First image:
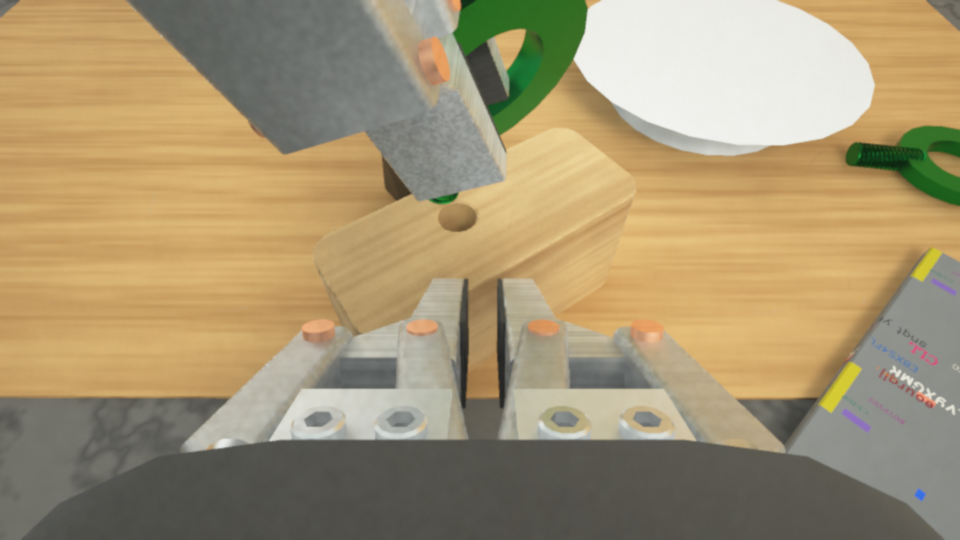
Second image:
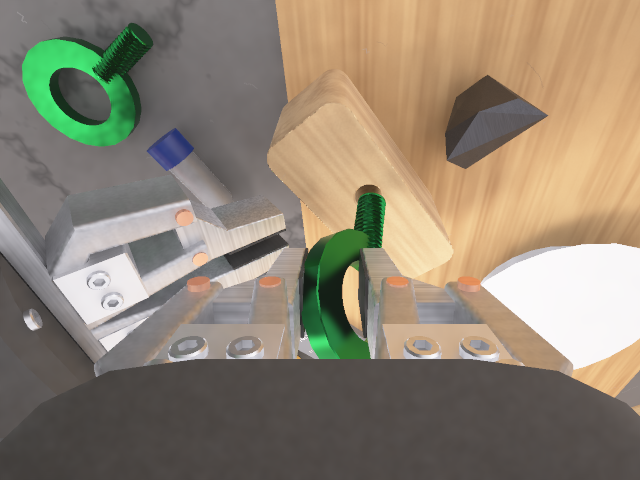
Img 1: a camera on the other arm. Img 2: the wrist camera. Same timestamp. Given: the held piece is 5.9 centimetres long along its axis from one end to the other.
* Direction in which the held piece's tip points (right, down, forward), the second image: [0.16, -0.81, 0.57]
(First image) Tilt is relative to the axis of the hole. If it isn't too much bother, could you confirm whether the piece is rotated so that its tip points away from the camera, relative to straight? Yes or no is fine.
Yes
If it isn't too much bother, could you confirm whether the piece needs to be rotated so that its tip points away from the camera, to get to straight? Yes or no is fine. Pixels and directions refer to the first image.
No
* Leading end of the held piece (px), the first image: (439, 188)
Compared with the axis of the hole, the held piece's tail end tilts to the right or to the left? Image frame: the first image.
Right
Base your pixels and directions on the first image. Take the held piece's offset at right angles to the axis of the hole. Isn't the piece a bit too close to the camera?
No
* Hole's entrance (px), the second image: (368, 197)
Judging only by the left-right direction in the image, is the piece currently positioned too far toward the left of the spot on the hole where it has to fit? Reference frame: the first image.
Yes
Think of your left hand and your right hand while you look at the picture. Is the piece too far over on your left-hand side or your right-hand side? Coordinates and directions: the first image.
It's too far over on the left-hand side.
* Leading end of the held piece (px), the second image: (372, 201)
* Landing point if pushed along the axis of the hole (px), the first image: (441, 214)
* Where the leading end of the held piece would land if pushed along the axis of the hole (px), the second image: (369, 187)
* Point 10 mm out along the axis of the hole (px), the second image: (370, 212)
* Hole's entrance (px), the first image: (457, 215)
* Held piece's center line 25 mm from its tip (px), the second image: (364, 262)
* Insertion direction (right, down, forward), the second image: [0.00, -0.62, 0.78]
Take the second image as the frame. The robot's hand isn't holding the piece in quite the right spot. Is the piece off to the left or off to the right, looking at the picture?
It's off to the right.
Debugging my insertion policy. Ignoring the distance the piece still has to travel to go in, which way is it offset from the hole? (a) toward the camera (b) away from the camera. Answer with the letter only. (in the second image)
a
